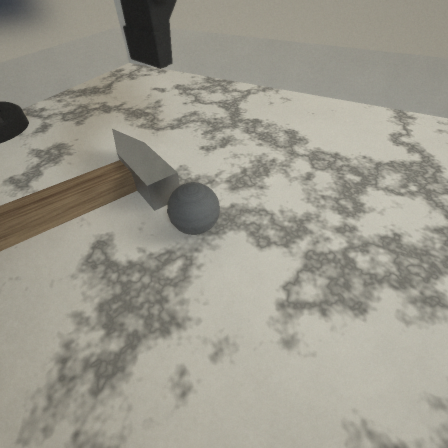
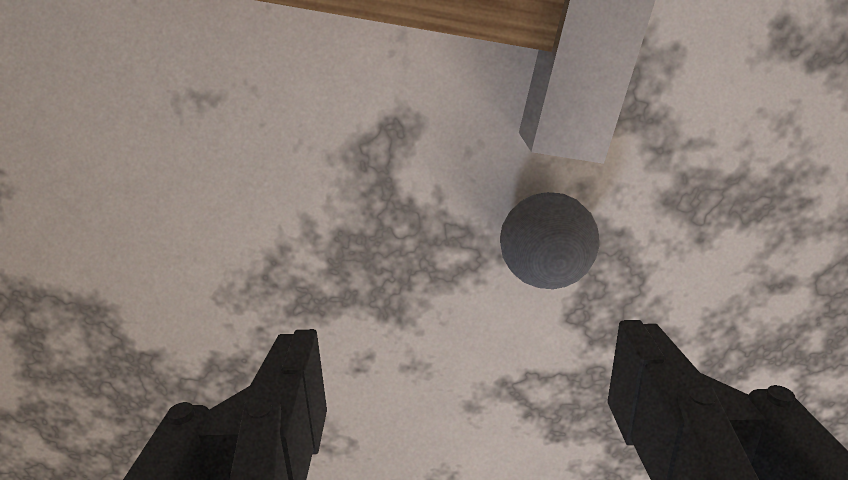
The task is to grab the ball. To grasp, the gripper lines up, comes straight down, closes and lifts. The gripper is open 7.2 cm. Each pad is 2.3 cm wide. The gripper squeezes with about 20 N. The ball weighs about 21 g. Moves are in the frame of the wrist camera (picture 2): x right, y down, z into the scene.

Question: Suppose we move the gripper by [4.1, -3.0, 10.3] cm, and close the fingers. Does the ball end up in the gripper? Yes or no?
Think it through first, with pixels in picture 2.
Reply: Open fingertips: [460, 246] and [626, 242]
Their height above the table: 1.5 cm
Way in: clear.
The fingers overlap it by 2.6 cm from their tips.
Width at the pads: 4.0 cm
Once gripped, the pads press on it head-on.
Weight: about 21 g
Center of mass: [548, 240], 0.4 cm horizontally from the middle of where it's gripped
The pads can hold that.
Answer: Yes
